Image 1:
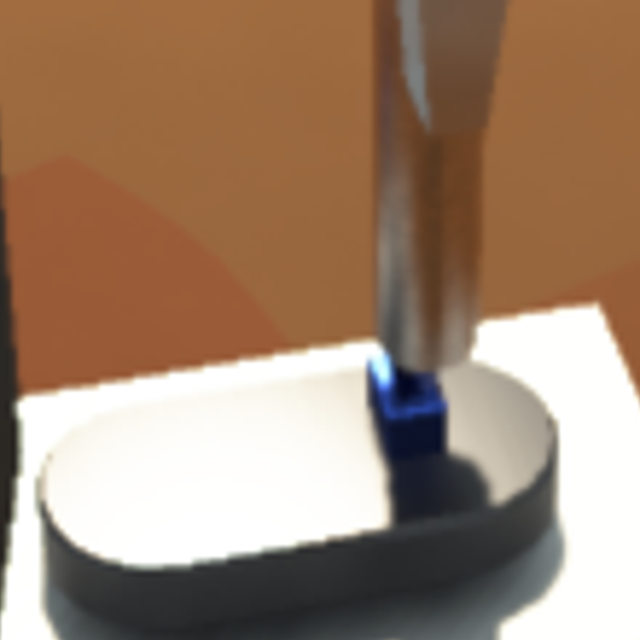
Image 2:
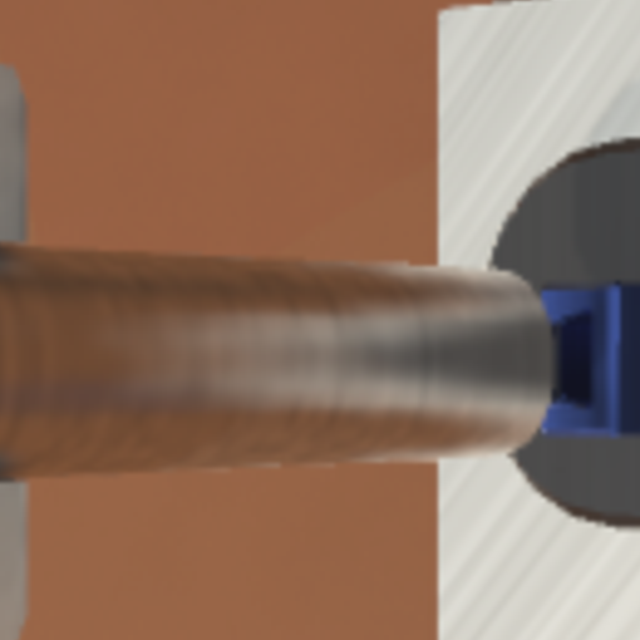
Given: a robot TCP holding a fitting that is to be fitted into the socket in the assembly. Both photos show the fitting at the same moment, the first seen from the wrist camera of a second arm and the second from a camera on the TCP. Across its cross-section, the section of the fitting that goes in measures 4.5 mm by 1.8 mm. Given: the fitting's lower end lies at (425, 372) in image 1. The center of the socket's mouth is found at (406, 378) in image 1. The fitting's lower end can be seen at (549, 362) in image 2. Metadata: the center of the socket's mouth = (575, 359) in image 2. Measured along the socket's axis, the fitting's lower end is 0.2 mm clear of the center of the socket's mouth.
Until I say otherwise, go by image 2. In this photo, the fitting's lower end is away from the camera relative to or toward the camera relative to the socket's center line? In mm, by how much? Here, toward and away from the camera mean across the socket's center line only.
Away, 2 mm
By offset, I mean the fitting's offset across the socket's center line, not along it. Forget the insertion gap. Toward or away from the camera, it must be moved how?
Toward the camera
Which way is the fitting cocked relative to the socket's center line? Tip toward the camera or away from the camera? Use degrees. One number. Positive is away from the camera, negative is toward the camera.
0
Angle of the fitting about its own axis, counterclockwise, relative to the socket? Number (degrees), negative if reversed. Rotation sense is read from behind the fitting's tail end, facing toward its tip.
0
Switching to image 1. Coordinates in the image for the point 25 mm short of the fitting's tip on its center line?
(427, 147)
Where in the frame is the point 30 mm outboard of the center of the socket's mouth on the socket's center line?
(408, 105)
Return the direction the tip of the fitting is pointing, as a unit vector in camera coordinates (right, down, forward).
[0.01, 0.74, 0.67]
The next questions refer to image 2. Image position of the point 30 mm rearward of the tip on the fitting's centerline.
(88, 362)
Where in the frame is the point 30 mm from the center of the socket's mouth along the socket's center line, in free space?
(116, 358)
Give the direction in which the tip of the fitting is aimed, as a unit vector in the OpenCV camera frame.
[0.59, 0.01, 0.80]
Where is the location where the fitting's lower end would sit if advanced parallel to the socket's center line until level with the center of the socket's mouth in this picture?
(551, 362)
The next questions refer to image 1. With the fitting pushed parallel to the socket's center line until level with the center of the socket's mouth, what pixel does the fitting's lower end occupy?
(425, 373)
